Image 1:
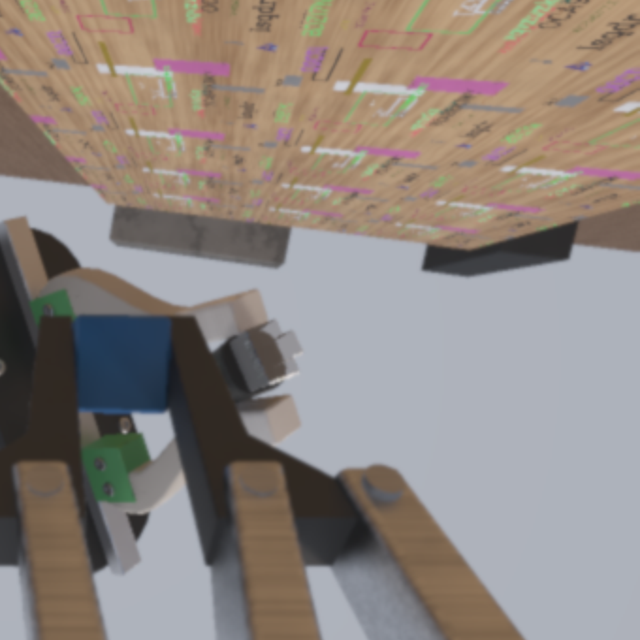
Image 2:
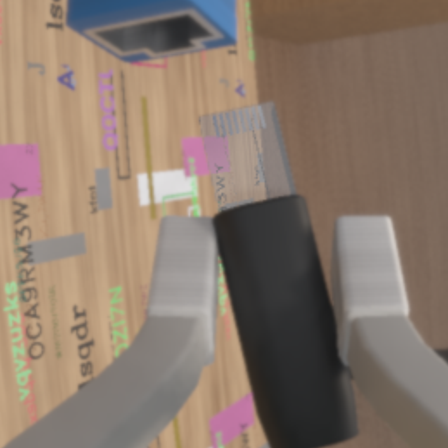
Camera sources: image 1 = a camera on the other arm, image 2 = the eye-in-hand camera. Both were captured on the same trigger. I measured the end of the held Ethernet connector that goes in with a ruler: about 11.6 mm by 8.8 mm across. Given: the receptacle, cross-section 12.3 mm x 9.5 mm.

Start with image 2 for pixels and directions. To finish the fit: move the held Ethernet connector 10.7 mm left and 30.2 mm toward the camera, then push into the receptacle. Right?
No. Swing the held Ethernet connector's rear end 10° left, pivoting on its tip. Roll it 22° counterclockwise, as seen from its rear end. Then make that move, and guide it straight in.
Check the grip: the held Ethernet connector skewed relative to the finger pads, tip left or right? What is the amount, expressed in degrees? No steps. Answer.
Left, 13°
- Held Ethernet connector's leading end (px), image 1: [272, 351]
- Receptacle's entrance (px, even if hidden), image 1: [109, 359]
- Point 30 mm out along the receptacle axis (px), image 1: [99, 356]
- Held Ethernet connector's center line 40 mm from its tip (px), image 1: [229, 375]
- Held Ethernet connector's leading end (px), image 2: [235, 113]
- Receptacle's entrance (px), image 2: [153, 33]
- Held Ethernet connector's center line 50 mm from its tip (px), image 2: [312, 434]
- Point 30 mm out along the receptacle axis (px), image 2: [156, 298]
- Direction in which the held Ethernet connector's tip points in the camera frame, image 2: [-0.23, -0.91, 0.36]
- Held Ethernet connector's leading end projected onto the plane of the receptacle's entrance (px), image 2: [235, 106]
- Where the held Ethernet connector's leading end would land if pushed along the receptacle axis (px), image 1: [274, 351]
